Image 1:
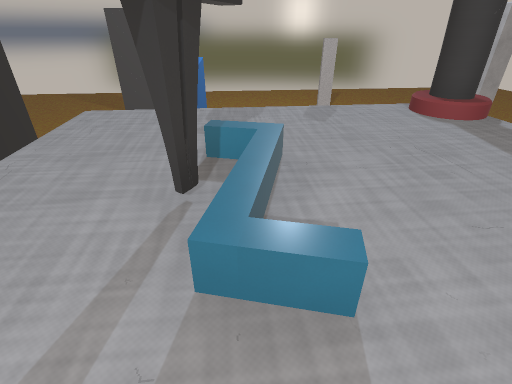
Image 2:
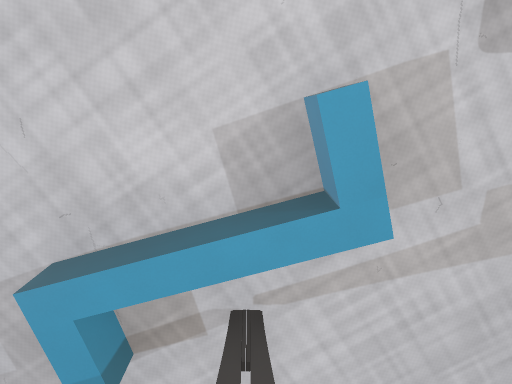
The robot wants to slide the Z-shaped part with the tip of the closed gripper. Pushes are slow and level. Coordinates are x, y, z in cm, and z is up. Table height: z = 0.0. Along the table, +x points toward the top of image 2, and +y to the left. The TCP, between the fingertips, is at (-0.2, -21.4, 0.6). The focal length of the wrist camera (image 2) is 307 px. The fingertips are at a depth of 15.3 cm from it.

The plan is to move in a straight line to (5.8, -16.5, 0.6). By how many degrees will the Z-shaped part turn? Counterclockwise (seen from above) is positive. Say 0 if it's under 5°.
-23
